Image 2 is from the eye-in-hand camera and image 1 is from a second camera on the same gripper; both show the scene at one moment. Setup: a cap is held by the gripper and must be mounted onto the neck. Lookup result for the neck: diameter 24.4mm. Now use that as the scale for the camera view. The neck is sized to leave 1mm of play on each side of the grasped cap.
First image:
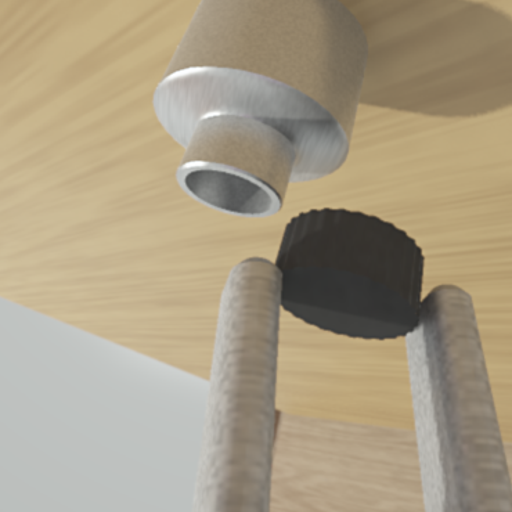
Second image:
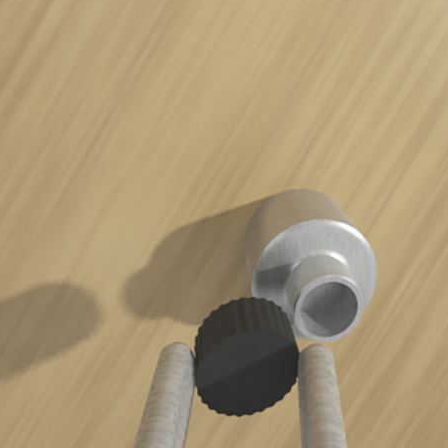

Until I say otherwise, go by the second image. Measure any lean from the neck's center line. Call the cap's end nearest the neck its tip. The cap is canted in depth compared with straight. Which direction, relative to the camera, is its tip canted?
Toward the camera

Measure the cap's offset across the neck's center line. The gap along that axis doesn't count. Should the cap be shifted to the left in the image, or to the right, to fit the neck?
It should be shifted to the right.
